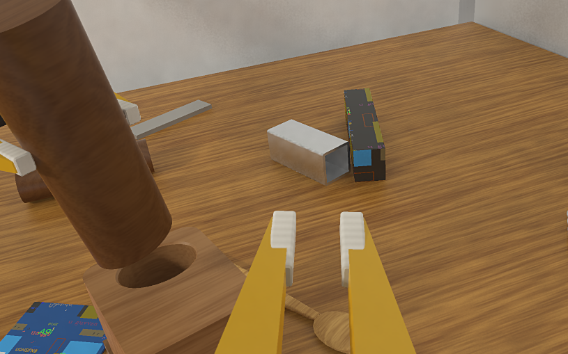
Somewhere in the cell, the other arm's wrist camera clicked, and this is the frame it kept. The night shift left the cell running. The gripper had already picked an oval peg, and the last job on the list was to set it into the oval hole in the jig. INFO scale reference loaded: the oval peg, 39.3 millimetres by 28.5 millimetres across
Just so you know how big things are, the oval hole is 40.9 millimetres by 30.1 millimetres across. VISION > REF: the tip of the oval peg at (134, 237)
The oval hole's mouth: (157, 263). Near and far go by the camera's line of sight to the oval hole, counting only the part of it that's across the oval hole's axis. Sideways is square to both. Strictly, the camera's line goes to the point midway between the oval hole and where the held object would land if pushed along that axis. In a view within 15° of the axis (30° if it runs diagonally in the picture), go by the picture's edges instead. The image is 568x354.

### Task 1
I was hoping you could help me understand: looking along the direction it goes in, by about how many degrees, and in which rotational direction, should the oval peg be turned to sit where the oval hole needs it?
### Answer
17° clockwise
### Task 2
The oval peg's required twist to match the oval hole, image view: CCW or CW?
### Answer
CW
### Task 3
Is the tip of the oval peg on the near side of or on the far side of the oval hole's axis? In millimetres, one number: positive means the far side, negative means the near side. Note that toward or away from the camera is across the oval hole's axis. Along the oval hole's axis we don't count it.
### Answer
-16.0
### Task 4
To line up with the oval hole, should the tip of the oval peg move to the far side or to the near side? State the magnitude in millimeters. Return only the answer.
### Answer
16.0 mm to the far side
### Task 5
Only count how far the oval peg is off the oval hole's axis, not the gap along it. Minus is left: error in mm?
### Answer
-6.3 mm
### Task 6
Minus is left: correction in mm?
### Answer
6.3 mm
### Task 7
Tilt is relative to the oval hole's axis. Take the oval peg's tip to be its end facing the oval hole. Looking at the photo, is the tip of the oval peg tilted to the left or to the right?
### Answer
To the right.
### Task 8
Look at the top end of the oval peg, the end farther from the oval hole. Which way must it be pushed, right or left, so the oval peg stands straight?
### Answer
Right
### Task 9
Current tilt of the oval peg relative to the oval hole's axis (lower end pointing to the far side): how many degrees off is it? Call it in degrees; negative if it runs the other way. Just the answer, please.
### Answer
8
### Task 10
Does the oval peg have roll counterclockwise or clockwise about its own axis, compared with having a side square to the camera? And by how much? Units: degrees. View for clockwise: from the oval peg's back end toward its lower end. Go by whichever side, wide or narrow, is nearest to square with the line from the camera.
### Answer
21° counterclockwise
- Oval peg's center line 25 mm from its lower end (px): (112, 198)
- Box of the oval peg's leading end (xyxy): [95, 209, 171, 269]
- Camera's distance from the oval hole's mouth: 29.5 cm
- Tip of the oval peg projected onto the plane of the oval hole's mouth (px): (150, 286)
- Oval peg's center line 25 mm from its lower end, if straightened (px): (119, 191)
